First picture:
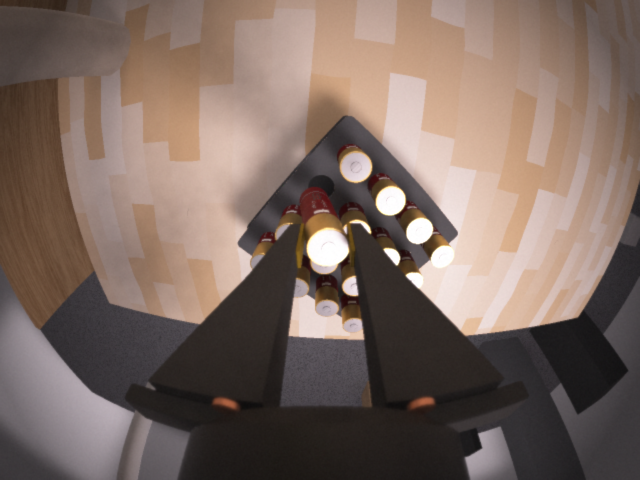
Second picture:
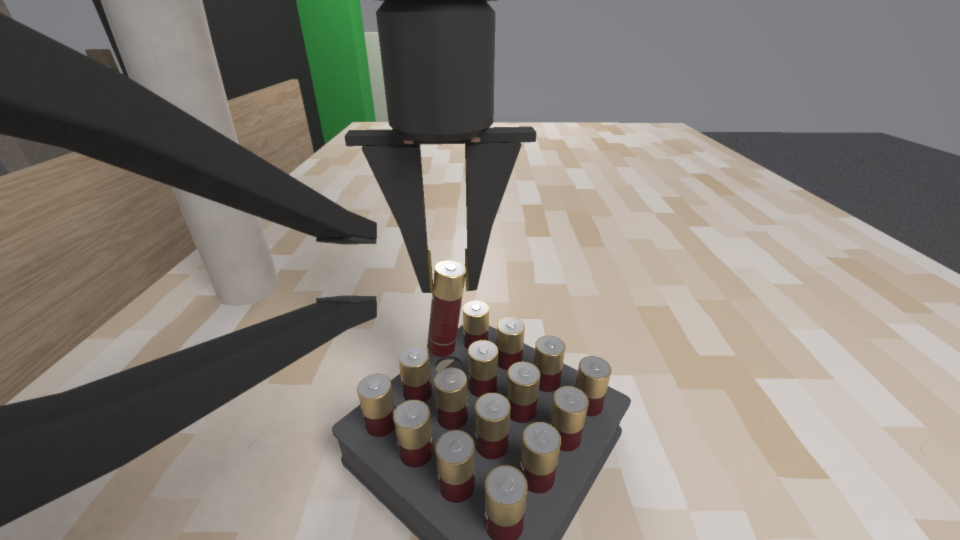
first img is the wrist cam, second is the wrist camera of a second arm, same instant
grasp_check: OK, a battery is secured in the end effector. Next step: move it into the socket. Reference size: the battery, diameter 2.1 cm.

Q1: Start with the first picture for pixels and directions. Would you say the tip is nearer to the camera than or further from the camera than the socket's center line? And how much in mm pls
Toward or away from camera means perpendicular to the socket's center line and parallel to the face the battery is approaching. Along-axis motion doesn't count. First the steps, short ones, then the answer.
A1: The first picture: tip at [313, 200], socket at [321, 187]
The second picture: tip at [441, 347], socket at [449, 365]
Let g be the gap along the axis, d the offset away from the first picture's camera, and s the offset to the right in the first picture
s ≈ -4.9 mm
In the first picture it looks 9.5 mm out along the axis: 0.29 g + 0.96 d + 0.04 s = 9.5
In the second picture it looks 13.8 mm out along the axis: 0.7 g - 0.7 d - 0.09 s = 13.8
Solving: g = 22.4 mm, d = 3.3 mm
Final answer: 3.3 mm further
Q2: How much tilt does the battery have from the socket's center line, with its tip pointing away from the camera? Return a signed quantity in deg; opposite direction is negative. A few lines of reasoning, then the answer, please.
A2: Tip at [313, 200]
50 mm back along its center line: [323, 230]
If it were straight, that would be at [310, 231]
The difference has a component of 1.8 px nearer to the camera
At about 1.63 px/mm, that's 1.8 / 1.63 = 1.1 mm
Its tail end leans asin(1.1 / 50) = 1° that way, so its tip points further from the camera
Final answer: +1
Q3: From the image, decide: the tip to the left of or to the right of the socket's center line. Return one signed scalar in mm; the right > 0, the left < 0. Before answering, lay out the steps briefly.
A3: Tip at [313, 200], socket at [321, 187]
Gap along the axis ≈ 22.4 mm
Pushed straight in, it lands at [315, 191]
Its miss has a component of 6.0 px to the left
Scale that way ≈ 1.24 px/mm
Offset = 6.0 / 1.24 = 4.8 mm
Final answer: -4.8
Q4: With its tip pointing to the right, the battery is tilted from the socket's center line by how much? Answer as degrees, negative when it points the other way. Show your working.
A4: Tip at [313, 200]
50 mm back along its center line: [323, 230]
If it were straight, that would be at [310, 231]
The difference has a component of 12.7 px to the right
At about 1.82 px/mm, that's 12.7 / 1.82 = 7.0 mm
Its tail end leans asin(7.0 / 50) = 8° that way, so its tip points to the left
Final answer: -8
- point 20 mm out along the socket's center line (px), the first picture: [321, 195]
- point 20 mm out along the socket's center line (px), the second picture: [448, 346]
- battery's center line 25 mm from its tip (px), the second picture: [444, 321]
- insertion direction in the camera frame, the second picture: [0.00, 0.85, 0.53]
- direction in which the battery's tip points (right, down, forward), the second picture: [-0.14, 0.85, 0.51]
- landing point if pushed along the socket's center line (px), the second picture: [442, 368]
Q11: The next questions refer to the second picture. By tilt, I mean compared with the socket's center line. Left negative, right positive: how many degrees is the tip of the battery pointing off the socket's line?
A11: -8°
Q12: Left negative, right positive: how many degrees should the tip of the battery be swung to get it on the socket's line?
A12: 8°
